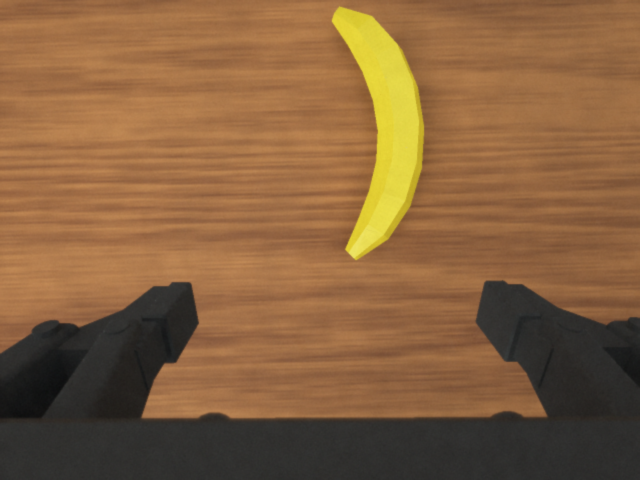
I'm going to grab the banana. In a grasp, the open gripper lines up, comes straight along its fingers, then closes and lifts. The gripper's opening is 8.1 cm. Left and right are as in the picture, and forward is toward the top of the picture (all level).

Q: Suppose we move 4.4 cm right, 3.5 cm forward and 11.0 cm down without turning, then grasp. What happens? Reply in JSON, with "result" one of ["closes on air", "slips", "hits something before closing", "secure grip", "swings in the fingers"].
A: {"result": "closes on air"}

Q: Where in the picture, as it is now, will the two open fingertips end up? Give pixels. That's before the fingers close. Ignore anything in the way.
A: [333, 207] and [460, 206]

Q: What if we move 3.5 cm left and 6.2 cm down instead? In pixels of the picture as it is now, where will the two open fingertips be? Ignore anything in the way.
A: [175, 271] and [340, 271]

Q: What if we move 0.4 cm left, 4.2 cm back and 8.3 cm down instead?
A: [251, 340] and [394, 339]
